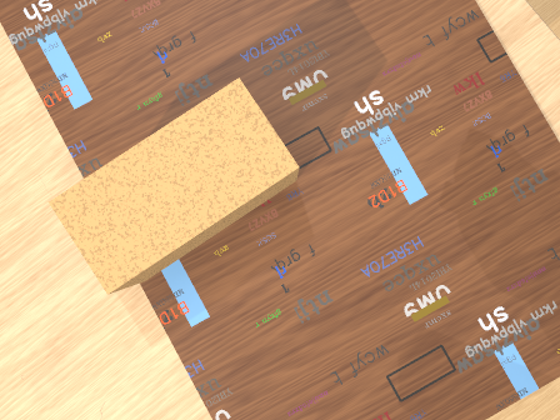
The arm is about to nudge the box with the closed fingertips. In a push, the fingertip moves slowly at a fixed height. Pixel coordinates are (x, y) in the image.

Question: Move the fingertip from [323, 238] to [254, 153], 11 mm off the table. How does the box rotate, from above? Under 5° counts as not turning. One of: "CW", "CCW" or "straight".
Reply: CCW
